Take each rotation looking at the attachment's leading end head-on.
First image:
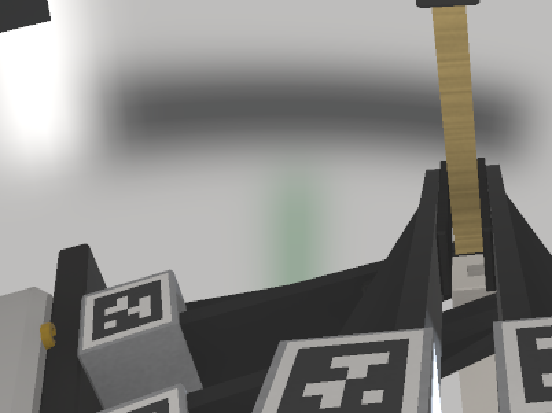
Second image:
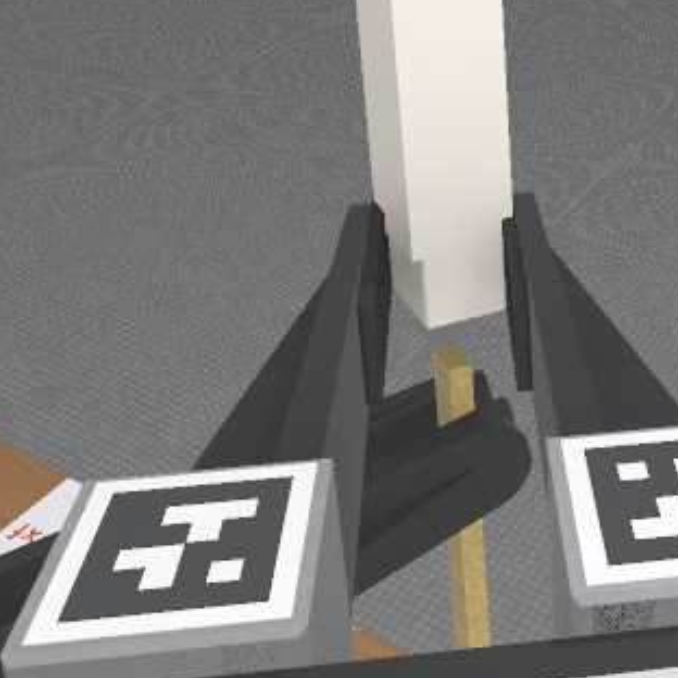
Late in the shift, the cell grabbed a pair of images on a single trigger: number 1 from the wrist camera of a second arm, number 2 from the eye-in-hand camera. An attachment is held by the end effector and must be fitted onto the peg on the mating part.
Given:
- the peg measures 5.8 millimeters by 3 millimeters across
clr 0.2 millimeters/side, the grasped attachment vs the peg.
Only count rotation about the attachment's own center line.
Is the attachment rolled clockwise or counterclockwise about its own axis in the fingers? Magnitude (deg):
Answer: 21 degrees clockwise

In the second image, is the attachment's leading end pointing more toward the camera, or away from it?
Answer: away
